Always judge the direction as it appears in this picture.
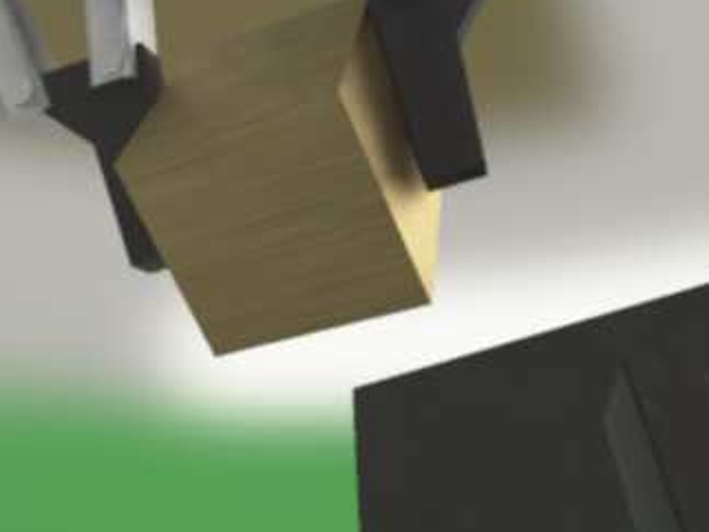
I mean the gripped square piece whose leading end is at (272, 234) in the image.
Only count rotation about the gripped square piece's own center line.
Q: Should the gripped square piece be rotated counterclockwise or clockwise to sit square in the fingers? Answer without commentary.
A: clockwise
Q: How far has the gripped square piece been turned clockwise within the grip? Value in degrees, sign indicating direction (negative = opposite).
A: -5
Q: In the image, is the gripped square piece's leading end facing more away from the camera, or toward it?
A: toward
